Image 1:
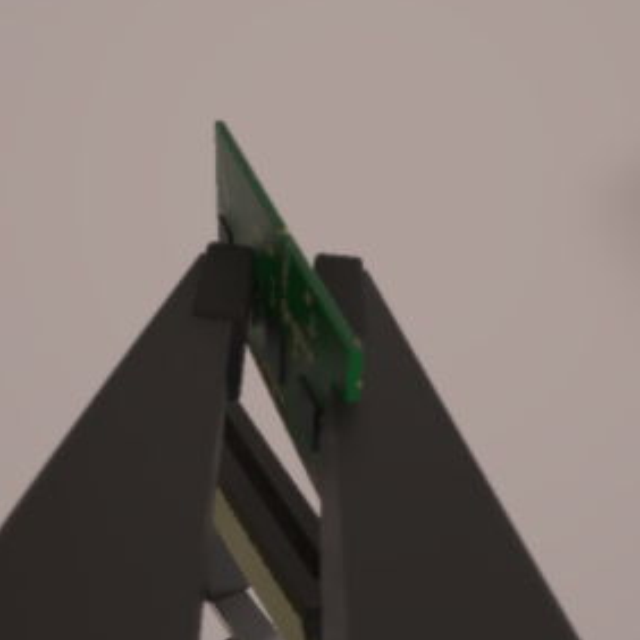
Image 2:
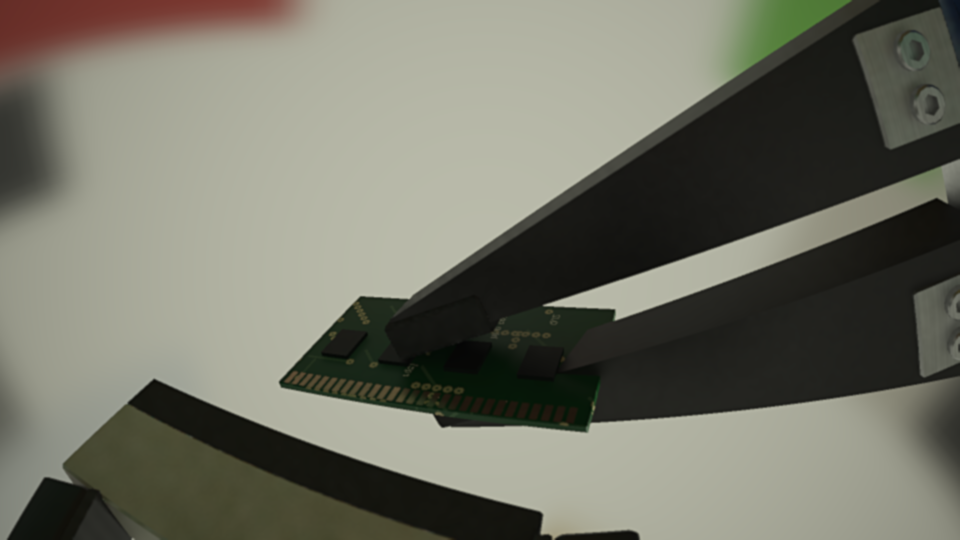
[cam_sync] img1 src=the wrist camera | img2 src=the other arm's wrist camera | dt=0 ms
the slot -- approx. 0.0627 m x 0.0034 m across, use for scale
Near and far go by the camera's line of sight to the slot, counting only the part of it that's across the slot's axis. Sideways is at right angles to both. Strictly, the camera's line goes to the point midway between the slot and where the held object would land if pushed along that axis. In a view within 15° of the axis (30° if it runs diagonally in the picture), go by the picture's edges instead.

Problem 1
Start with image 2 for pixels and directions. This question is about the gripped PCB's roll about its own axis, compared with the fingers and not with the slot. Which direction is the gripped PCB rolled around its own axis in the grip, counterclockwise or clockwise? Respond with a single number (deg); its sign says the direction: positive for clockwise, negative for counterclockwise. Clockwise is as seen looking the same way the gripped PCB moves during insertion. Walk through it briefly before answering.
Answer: Across its leading end, its midline runs from (282, 386) to (581, 429)
Square in the fingers, that would run from (306, 425) to (566, 378)
So it's rolled about 20° counterclockwise
So: -20
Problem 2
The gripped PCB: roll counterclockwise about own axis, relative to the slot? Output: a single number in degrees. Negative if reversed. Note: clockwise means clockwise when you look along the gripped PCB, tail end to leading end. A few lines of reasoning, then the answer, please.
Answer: Across its leading end, its midline runs from (282, 386) to (581, 429)
Matched to the slot, that would run from (276, 368) to (580, 448)
So it's rolled about 9° clockwise
So: -9
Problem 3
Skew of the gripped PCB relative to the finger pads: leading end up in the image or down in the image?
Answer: Down
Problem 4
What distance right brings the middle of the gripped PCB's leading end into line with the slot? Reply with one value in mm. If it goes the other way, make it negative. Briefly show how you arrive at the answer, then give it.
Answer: Leading end at (411, 408), slot at (312, 464)
Gap along the axis ≈ 19.6 mm
Pushed straight in, it lands at (357, 492)
Its miss has a component of 52.9 px right
Scale that way ≈ 6.69 px/mm
Offset = 52.9 / 6.69 = 7.9 mm
So: -7.9
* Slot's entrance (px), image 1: (239, 449)
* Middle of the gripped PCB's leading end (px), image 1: (273, 392)
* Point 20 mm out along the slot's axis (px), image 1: (236, 369)
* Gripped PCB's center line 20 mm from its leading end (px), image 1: (272, 294)
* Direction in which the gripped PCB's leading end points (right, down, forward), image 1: [-0.06, 0.86, 0.50]
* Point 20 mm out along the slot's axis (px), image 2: (373, 383)
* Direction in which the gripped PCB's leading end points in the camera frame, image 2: [-0.32, 0.47, -0.82]
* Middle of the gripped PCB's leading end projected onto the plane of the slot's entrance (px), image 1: (273, 470)
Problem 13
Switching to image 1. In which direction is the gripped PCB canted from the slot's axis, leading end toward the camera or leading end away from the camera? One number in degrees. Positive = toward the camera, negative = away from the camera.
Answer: 0
